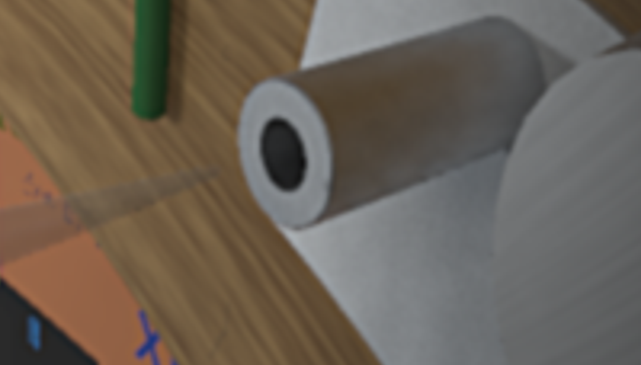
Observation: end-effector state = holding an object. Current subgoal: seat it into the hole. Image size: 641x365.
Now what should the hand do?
It's lined up and straight, so guide it straight in.
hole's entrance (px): (283,154)
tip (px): (217,170)
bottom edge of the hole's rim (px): (292,192)
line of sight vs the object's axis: 50.7°
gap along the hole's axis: 13.6 mm
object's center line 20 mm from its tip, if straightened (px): (103,204)
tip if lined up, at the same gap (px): (215,176)
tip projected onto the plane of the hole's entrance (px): (285,148)
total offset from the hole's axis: 1.0 mm
